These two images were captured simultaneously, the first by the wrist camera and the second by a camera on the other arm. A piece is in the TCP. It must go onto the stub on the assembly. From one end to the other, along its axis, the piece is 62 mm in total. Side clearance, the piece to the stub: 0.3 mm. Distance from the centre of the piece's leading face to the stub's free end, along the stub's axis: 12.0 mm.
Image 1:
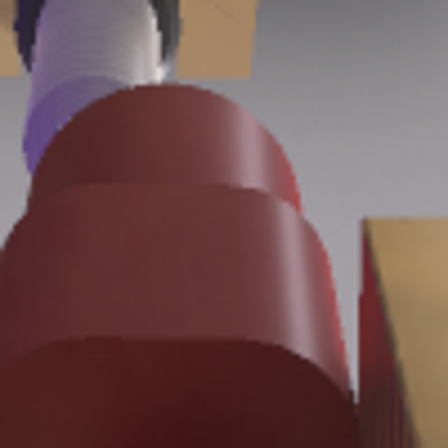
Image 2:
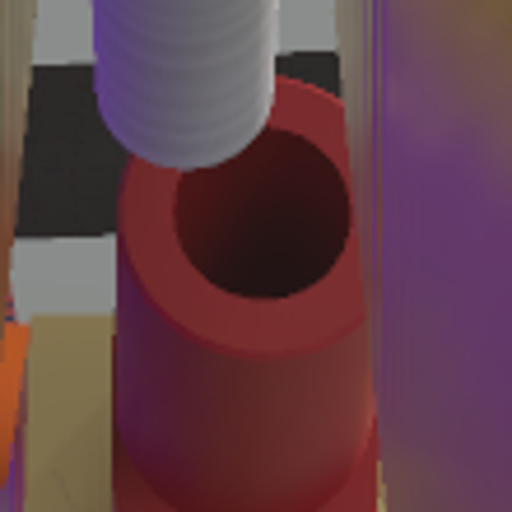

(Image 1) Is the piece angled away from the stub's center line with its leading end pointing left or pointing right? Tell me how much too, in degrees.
Right, 1 degree
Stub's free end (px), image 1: (93, 151)
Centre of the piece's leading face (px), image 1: (163, 214)
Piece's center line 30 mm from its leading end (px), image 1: (162, 433)
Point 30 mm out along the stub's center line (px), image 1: (87, 334)
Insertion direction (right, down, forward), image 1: [0.00, -0.20, 0.98]
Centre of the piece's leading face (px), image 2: (262, 211)
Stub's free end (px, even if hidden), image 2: (185, 97)
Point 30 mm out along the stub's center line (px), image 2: (184, 353)
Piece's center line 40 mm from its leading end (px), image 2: (235, 497)
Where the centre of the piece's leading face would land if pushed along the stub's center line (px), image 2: (267, 98)
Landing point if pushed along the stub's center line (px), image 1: (160, 150)
